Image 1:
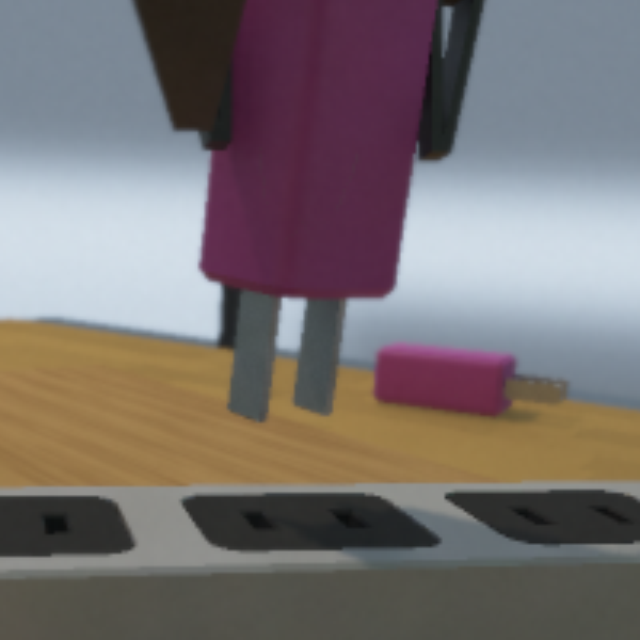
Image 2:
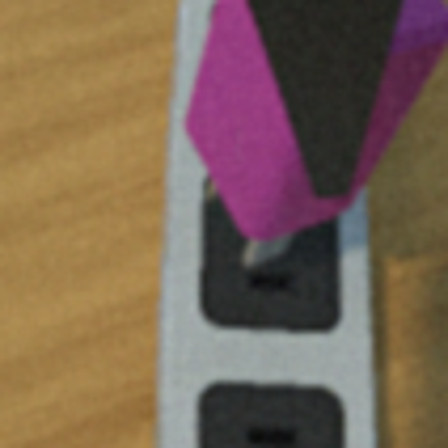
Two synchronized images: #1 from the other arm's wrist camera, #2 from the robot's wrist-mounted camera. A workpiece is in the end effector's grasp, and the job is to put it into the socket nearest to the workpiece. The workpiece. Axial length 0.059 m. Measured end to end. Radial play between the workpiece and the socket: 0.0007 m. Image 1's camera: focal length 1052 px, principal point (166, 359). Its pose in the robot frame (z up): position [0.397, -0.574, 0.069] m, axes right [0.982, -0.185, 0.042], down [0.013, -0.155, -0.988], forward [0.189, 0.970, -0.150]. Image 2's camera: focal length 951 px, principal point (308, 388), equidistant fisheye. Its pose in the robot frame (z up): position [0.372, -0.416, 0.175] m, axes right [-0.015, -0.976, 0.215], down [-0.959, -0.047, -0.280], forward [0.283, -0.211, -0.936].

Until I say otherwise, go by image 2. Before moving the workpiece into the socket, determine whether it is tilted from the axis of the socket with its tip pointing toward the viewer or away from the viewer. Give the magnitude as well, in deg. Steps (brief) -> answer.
If it were straight, the workpiece would be seen about 28° from end-on
It's seen about 31° from end-on
Its top leans 31 - 28 = 3° away from the viewer, so its tip points toward the viewer
=> Toward, 3°
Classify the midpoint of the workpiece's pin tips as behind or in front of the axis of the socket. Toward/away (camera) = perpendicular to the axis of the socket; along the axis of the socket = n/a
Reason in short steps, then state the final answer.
Image 2: tip at (243, 224), socket at (271, 248)
Image 1: tip at (279, 414), socket at (305, 519)
Let g be the gap along the axis, d the offset away from image 2's camera, and s the offset to the right in image 2
s ≈ -5.9 mm
In image 2 it looks 1.8 mm out along the axis: 0.45 g + 0.89 d + 0.03 s = 1.8
In image 1 it looks 14.1 mm out along the axis: 0.96 g - 0.29 s = 14.1
Solving: g = 12.9 mm, d = -4.3 mm
=> In front
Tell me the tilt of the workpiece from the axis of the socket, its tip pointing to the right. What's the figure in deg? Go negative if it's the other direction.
-1
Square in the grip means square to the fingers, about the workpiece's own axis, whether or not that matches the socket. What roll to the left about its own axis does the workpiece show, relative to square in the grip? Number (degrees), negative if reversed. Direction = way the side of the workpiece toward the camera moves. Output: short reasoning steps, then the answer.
Across its tip, its midline runs from (223, 188) to (264, 260)
Square in the fingers, that would run from (243, 186) to (243, 263)
So it's rolled about 28° to the right
=> -28
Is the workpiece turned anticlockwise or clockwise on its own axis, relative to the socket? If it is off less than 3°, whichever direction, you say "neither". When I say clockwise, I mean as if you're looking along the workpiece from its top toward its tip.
Anticlockwise
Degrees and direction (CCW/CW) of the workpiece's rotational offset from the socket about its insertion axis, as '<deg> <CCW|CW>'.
28 CCW
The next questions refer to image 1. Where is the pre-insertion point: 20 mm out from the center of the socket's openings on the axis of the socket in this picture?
(314, 372)
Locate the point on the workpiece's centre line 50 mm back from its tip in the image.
(327, 42)
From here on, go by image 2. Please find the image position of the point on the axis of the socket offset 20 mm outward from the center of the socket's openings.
(295, 194)
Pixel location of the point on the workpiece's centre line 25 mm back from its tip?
(279, 136)
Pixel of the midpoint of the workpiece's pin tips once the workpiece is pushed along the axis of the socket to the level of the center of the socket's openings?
(231, 257)
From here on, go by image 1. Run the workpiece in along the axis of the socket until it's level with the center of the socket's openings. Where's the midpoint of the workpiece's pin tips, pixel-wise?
(274, 504)
